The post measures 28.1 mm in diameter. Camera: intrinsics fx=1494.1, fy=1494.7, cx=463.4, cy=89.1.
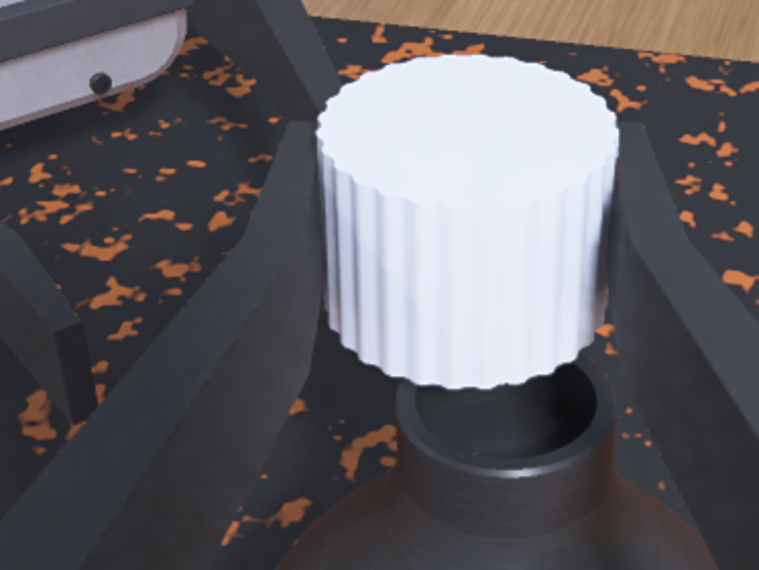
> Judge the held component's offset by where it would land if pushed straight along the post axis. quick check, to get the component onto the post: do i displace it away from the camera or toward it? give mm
toward the camera, 2 mm

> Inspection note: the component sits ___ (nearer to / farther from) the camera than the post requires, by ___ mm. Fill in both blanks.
Farther from, 2 mm

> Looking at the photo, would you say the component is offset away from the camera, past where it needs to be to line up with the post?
Yes

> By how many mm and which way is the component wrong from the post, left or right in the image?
5 mm left

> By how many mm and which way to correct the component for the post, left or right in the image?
5 mm right

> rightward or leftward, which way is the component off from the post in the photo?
leftward

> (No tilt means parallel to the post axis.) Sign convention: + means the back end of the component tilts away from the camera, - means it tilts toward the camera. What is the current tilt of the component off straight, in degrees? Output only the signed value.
-2

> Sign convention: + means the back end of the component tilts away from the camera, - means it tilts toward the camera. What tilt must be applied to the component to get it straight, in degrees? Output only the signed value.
+2

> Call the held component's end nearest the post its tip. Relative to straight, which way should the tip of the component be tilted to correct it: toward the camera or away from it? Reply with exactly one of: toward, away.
toward
